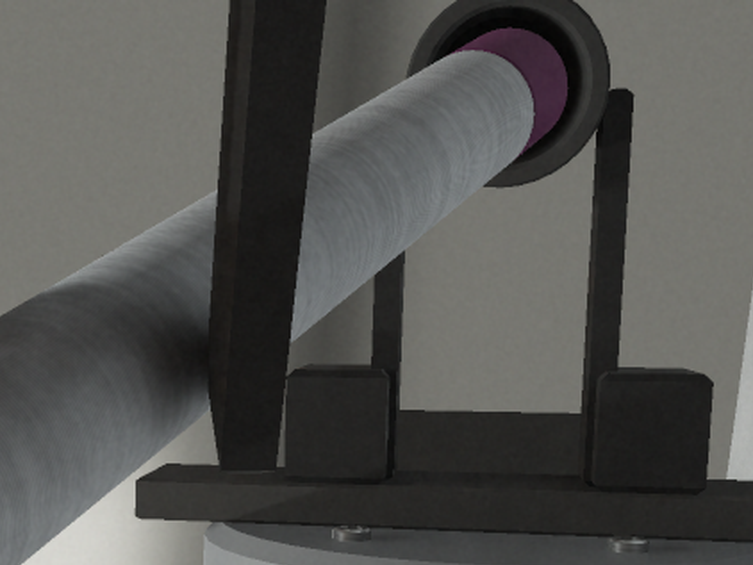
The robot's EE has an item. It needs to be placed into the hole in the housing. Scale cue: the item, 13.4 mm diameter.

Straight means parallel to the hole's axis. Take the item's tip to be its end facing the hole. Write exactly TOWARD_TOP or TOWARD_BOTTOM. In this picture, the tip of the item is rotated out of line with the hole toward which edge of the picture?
TOWARD_TOP

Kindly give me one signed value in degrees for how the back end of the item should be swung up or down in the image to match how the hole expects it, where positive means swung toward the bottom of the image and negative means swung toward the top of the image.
-11.1°
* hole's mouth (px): (505, 87)
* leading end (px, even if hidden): (510, 87)
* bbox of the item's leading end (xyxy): [461, 36, 560, 137]
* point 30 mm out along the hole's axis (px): (510, 89)
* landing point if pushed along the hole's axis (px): (506, 85)
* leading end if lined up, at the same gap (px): (509, 88)
